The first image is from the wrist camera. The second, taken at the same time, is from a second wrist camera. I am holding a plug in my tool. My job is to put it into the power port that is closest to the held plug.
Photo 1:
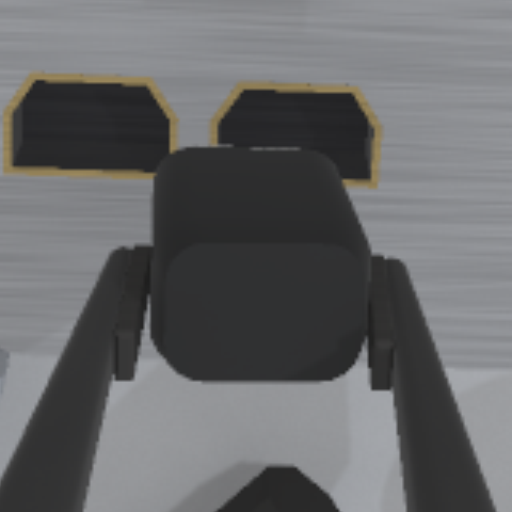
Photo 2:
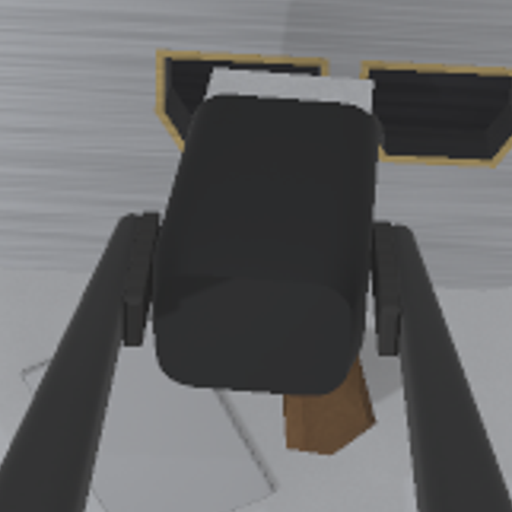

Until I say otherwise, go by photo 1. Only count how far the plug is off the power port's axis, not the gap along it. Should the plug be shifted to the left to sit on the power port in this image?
No
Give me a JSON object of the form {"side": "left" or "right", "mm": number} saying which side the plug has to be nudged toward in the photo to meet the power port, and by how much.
{"side": "right", "mm": 7.1}
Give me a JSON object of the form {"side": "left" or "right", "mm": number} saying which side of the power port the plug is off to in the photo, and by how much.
{"side": "left", "mm": 7.1}
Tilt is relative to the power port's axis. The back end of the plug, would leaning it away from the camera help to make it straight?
Yes
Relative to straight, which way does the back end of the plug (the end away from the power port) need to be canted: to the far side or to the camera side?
Far side
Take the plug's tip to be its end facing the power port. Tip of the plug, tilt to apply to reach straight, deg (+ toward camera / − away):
9°
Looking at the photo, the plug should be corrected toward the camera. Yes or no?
Yes
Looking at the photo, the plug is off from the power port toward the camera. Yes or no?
No
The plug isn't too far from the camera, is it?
Yes, it is.
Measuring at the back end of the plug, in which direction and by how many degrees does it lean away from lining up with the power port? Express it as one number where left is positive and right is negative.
-4°
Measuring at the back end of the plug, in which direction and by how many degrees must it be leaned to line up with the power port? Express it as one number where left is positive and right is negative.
+4°
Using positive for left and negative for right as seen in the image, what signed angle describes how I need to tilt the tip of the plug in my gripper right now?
-4°
